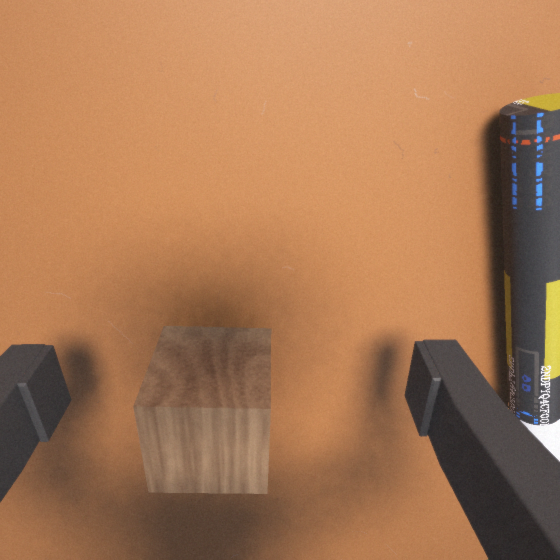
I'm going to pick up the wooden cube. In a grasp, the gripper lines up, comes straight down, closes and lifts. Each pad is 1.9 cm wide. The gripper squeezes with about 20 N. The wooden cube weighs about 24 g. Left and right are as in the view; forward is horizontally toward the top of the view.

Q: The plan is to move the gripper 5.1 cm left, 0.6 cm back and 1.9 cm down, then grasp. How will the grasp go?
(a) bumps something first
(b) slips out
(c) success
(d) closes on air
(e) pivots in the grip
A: a
